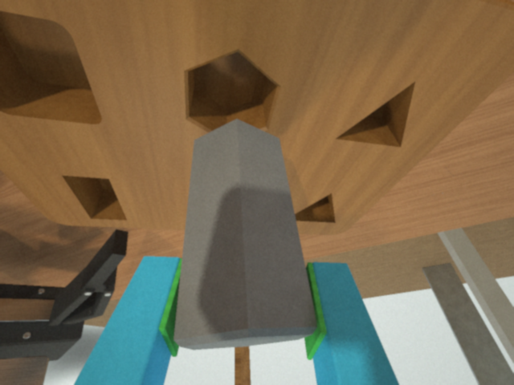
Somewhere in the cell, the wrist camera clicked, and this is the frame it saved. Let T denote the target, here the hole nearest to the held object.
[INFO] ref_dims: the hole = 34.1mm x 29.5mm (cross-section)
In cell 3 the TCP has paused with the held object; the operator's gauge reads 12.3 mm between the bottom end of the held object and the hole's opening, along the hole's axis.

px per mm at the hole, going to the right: 2.8
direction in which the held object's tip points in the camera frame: [-0.08, -0.81, 0.58]
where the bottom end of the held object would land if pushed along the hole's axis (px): (237,132)

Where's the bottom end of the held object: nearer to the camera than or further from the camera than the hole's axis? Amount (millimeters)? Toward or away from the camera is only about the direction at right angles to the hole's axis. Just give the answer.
13 mm further

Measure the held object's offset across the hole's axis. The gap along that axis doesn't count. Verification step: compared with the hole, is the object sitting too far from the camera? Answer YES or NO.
YES
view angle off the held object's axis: 45 deg
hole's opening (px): (231,103)

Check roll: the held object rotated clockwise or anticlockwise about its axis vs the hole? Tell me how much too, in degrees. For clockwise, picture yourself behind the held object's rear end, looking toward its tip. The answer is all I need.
9 deg anticlockwise

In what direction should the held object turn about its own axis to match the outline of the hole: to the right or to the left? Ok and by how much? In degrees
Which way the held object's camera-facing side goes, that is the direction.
9 deg right

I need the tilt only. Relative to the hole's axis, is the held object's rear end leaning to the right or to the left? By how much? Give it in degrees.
1 deg right

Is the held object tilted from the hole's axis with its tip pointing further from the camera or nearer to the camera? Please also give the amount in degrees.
1 deg nearer
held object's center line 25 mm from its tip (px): (240,212)
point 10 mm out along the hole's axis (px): (231,121)
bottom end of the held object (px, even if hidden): (237,154)
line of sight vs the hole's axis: 32 deg
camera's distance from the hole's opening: 9.0 cm
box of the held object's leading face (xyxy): [199, 122, 274, 178]
